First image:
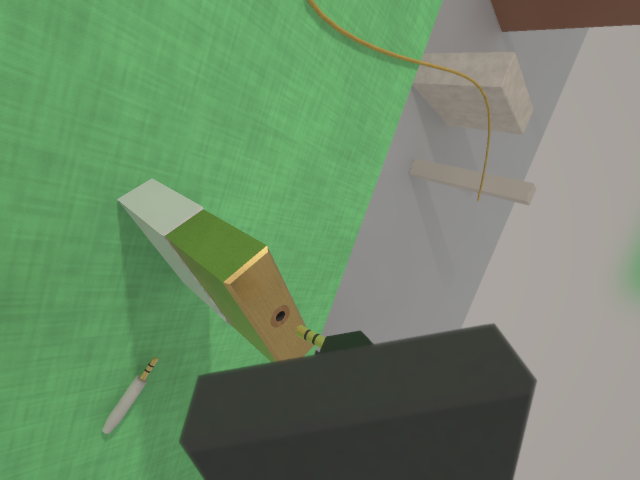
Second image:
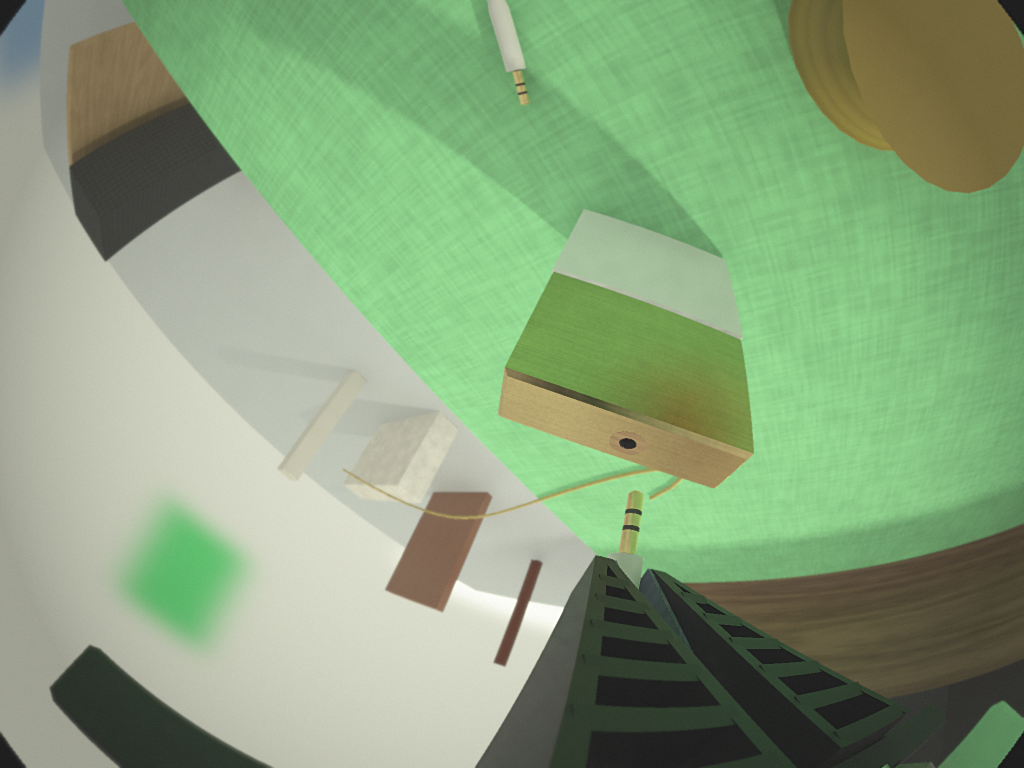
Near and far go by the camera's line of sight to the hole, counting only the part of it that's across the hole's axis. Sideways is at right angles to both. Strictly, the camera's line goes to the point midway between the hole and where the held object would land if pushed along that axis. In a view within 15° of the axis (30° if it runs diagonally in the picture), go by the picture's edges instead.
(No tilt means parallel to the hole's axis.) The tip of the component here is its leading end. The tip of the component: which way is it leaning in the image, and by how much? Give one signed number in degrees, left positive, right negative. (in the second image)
2.5°

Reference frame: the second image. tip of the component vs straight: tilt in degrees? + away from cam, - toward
-7.2°

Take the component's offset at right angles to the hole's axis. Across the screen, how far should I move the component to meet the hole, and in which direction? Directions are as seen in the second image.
3.8 mm to the left
